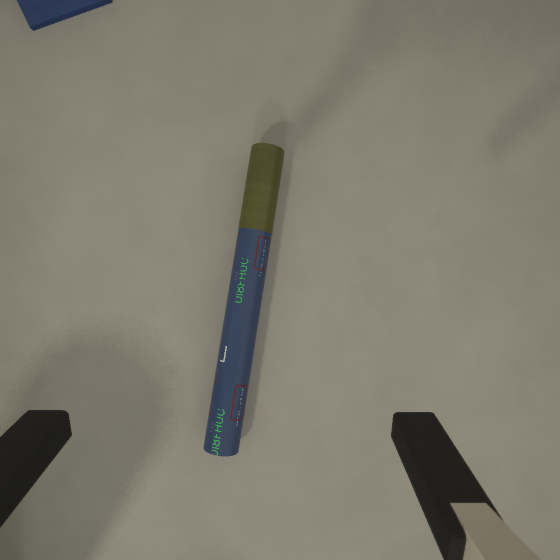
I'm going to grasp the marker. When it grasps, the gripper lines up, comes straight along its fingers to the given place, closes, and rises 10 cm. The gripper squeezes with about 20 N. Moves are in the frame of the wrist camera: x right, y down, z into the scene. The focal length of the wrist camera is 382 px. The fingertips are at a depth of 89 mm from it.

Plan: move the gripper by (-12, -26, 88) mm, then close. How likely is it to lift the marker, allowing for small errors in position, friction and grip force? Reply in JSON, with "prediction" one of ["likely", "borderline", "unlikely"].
{"prediction": "likely"}
